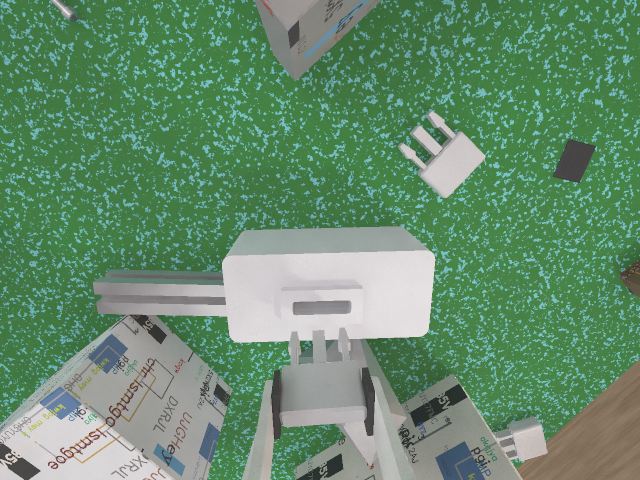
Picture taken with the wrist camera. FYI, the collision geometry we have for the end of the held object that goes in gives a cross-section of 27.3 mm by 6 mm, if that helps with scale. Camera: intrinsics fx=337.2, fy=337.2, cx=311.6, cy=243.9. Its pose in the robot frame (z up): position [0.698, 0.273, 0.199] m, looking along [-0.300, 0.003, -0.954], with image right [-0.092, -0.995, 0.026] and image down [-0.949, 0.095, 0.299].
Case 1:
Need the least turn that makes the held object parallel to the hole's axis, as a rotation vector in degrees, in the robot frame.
[1, 14, 0]

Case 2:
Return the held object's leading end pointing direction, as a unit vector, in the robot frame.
[0.23, -0.02, -0.97]

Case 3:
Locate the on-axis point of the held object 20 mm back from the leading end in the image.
[320, 370]

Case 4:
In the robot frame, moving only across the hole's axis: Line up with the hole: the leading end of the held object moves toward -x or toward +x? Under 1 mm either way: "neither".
+x

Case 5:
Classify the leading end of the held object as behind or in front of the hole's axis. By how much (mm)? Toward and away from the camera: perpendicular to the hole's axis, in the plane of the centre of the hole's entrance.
6.9 mm behind

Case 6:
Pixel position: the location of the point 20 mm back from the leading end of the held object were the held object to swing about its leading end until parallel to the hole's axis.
[320, 361]

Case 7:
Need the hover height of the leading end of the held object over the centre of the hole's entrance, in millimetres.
11.8

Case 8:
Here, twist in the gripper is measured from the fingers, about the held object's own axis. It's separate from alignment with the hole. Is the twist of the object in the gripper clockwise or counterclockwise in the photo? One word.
counterclockwise

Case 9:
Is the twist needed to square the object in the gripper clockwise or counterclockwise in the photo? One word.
clockwise

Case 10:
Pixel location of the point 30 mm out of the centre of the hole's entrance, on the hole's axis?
[326, 343]

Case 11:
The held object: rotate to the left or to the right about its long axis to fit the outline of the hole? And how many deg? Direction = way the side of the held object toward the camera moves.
4.1° right

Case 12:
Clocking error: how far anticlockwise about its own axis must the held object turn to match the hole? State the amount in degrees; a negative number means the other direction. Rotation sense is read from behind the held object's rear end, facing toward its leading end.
-4.1

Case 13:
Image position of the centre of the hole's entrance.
[322, 307]

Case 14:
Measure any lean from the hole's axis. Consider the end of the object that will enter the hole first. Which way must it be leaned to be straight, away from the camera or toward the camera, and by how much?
Away from the camera, 13.5°

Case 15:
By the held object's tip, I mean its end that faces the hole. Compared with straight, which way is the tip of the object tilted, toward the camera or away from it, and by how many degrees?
Toward the camera, 13.5°

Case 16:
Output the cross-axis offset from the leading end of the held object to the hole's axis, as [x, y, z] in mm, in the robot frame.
[6.9, -2.7, 0.0]

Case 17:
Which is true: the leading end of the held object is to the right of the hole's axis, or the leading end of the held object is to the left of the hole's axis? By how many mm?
2.7 mm left

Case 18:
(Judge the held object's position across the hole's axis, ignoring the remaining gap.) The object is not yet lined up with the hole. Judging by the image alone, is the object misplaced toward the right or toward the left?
Toward the left

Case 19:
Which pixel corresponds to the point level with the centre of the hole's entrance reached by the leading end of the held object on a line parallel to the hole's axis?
[317, 320]
